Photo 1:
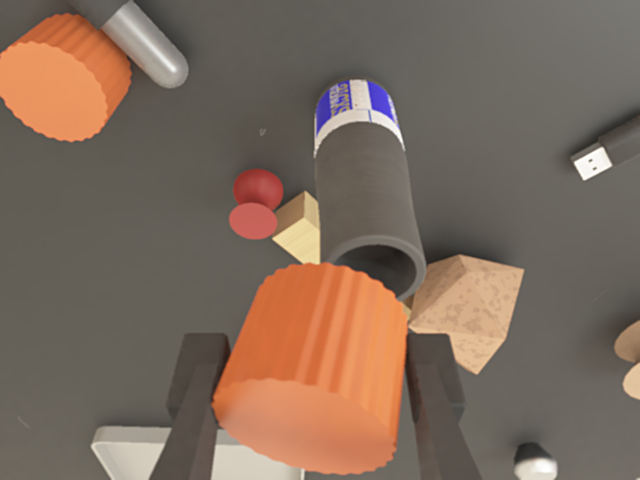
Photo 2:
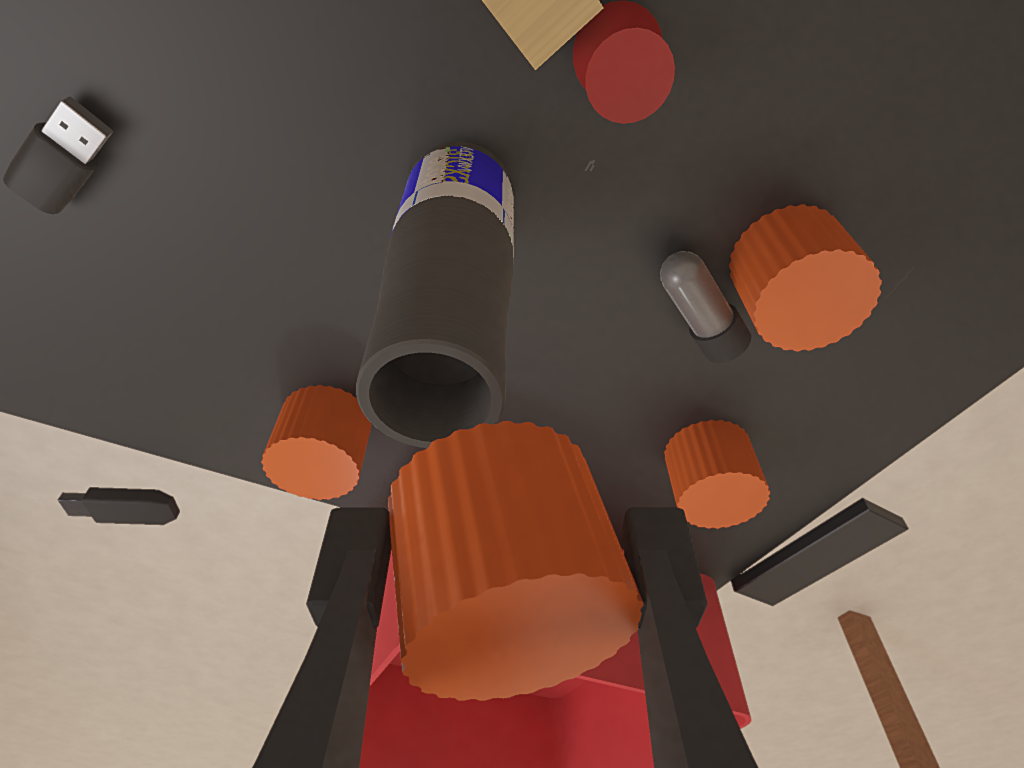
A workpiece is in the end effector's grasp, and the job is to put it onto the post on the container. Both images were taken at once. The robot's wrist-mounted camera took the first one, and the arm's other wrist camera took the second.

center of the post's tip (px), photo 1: (372, 276)
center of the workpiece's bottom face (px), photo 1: (330, 317)
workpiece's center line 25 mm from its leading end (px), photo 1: (304, 420)
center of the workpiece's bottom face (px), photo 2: (490, 493)
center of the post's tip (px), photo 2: (430, 400)
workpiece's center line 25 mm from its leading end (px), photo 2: (522, 629)
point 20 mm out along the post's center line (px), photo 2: (418, 483)
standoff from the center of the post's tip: 18 mm
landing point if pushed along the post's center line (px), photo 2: (492, 420)
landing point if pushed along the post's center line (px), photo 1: (328, 261)
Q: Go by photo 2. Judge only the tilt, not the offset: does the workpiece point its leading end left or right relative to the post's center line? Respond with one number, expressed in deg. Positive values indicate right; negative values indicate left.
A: -12.2
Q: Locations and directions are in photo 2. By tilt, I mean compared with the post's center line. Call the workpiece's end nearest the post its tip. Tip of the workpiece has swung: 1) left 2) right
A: 1
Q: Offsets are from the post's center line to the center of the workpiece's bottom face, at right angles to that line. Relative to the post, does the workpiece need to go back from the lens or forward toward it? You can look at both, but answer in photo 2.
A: Forward toward the lens, 4 mm.
